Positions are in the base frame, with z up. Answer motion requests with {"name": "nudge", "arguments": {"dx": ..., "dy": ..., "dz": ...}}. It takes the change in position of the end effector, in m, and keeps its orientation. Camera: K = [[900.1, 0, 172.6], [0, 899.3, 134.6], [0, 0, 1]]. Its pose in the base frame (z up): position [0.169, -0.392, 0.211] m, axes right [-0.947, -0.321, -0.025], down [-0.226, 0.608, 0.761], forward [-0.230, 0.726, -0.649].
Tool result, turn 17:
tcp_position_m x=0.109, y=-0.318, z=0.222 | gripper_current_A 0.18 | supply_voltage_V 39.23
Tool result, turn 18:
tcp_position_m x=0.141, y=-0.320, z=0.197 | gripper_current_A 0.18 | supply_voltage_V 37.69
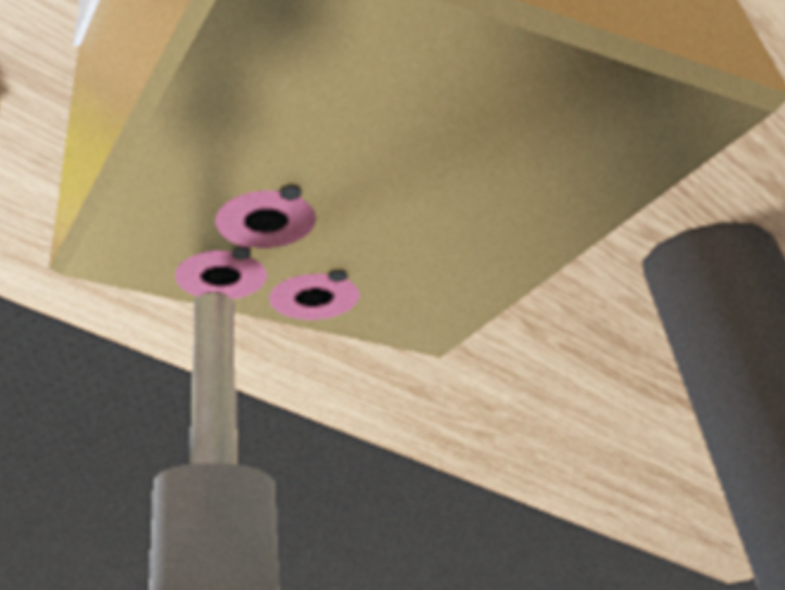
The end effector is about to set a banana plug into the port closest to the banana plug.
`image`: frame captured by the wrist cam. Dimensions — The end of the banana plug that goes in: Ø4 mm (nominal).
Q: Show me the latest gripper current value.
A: 0.18 A

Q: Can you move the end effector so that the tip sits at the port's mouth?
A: {"name": "nudge", "arguments": {"dx": -0.001, "dy": 0.000, "dz": -0.003}}

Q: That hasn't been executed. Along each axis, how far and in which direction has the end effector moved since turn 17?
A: x=0.032, y=-0.002, z=-0.025

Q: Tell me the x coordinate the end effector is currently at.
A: 0.141

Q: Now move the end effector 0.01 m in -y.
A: {"name": "nudge", "arguments": {"dx": 0.000, "dy": -0.010, "dz": 0.000}}
